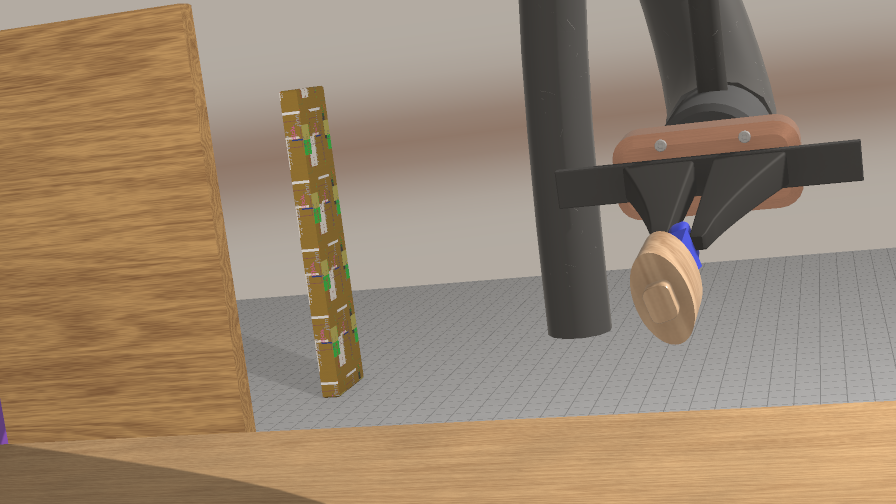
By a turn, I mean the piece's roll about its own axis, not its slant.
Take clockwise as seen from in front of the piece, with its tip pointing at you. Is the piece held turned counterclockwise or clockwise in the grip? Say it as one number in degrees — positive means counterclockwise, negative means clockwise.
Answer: +16
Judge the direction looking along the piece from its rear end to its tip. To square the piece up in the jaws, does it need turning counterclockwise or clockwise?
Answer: counterclockwise
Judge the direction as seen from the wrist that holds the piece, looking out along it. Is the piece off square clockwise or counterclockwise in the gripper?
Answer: clockwise
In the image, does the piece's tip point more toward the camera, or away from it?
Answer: toward
